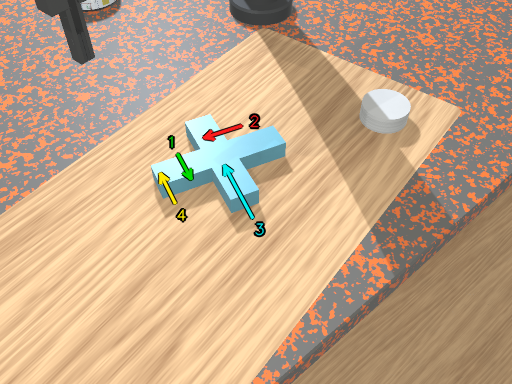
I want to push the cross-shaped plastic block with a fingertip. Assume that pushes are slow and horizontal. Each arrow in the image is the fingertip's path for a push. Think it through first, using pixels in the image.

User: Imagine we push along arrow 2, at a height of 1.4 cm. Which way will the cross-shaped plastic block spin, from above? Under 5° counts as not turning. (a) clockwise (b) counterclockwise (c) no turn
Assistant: Center of mass: (220, 160)
Path: (241, 125) to (204, 137)
Looking along the push, its line passes 3.5 cm right of the center of mass.
Pushing on the right turns it counterclockwise.
Answer: b
